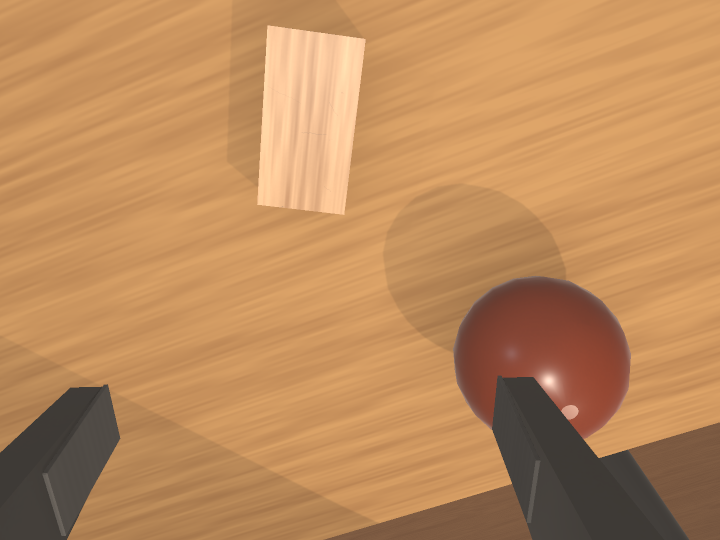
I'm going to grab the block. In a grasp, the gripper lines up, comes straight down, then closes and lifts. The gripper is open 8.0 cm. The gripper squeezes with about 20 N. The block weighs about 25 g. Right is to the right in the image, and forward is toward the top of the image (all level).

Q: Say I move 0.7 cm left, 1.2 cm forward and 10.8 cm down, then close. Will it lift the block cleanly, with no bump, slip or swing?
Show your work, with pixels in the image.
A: Open fingertips: [200, 208] and [409, 205]
Their height above the table: 2.5 cm
Way in: clear.
Between the pads: nothing. They close 0.6 cm short of it.
Answer: No.

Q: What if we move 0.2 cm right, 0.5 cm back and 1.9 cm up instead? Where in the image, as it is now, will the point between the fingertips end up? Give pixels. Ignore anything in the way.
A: [309, 496]

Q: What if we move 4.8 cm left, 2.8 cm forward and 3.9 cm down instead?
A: [122, 223]
